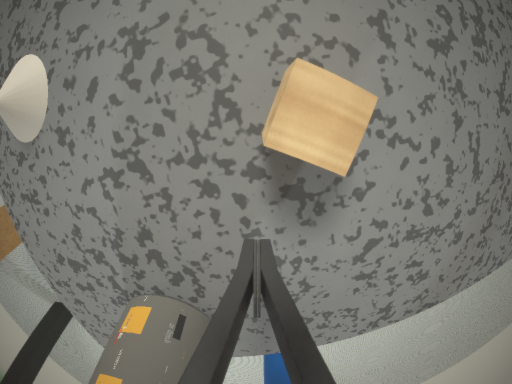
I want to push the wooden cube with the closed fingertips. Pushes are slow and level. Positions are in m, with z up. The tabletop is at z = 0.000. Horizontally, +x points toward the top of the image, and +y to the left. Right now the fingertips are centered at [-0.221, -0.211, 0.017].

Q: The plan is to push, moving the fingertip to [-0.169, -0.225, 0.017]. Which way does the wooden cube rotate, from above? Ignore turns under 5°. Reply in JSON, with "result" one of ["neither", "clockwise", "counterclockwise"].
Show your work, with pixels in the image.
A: The push goes from [257, 251] to [292, 135].
In the image, it goes mostly up.
The center of mass is at [313, 116].
The push's line passes left of the center of mass.
Pushing up, left of the center of mass, turns it clockwise.
Answer: {"result": "clockwise"}

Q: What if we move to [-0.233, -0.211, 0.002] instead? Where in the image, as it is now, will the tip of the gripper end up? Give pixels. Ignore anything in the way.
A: [256, 253]

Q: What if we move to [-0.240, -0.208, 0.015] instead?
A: [250, 279]
